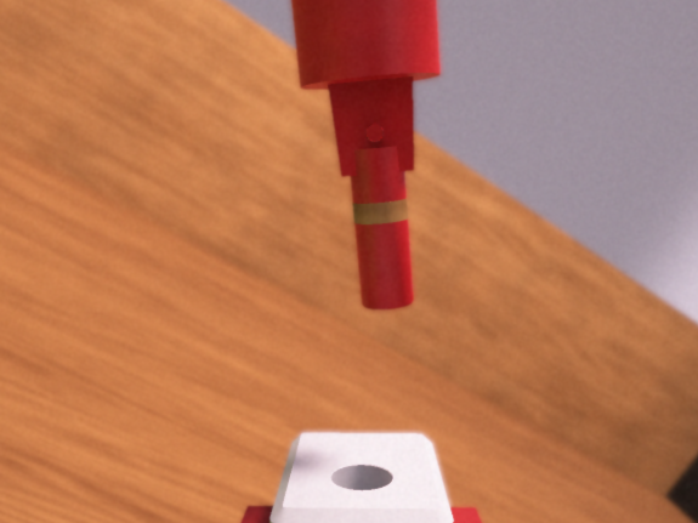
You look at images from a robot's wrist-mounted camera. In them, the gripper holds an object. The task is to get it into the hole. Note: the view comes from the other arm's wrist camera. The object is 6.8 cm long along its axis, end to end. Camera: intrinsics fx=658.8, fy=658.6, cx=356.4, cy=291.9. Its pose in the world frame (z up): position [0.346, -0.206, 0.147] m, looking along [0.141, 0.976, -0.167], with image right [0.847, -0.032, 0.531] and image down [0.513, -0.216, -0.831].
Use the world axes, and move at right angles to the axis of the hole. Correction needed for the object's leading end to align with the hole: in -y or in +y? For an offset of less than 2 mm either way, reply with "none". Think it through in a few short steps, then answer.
Move right ≈ -3.1 mm, along [0.85, -0.06, 0.53]
Move away from the camera ≈ -4.7 mm, along [0.09, 1.00, -0.03]
y: -3.1 × -0.06 + -4.7 × 1.0 = -4.5 mm
Final answer: -y

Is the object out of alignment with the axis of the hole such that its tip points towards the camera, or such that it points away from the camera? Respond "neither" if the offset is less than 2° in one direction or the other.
Away

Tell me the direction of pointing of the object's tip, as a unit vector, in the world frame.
[0.60, 0.01, -0.80]

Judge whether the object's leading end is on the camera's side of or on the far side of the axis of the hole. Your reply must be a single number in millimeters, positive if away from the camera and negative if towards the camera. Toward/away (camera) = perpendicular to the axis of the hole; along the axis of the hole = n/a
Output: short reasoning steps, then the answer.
Tip at x=387, y=303, hole at x=361, y=476
Gap along the axis ≈ 21.0 mm
Pushed straight in, it lands at x=386, y=461
Its miss has a component of 15.2 px away from the camera
Scale that way ≈ 3.22 px/mm
Offset = 15.2 / 3.22 = 4.7 mm
Final answer: +4.7

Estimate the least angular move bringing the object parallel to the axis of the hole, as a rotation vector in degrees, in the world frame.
[-4, 5, -3]

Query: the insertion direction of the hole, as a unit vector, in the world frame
[0.52, -0.07, -0.85]

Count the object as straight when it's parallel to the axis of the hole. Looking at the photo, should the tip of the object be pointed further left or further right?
It should be pointed further left.

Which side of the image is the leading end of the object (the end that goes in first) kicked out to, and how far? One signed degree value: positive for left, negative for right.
-5°
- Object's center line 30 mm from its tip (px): x=367, y=54
